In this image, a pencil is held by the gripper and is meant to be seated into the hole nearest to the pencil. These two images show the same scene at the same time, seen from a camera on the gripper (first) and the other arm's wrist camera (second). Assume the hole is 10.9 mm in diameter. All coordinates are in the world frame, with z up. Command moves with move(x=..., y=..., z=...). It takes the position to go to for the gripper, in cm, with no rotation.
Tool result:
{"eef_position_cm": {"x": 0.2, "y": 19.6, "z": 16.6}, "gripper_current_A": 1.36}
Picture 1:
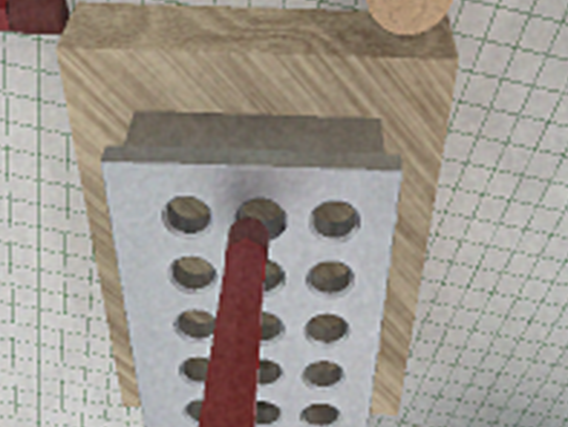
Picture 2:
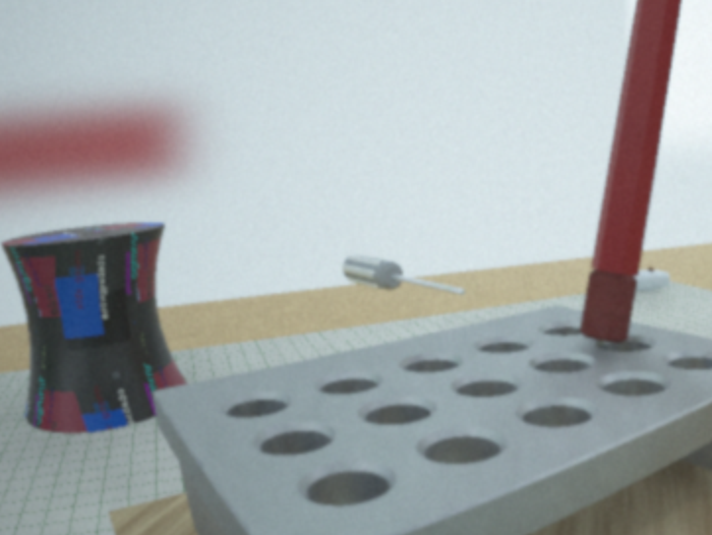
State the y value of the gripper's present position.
19.6 cm
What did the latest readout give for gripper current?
1.36 A
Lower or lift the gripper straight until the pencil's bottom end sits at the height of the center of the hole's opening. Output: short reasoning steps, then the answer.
Now at {"x": 0.2, "y": 19.6, "z": 16.6}
Move by {"x": 0.0, "y": 0.0, "z": -0.1}
x: 0.2 + 0.0 = 0.2
y: 19.6 + 0.0 = 19.6
z: 16.6 - 0.1 = 16.5
Answer: move(x=0.2, y=19.6, z=16.5)
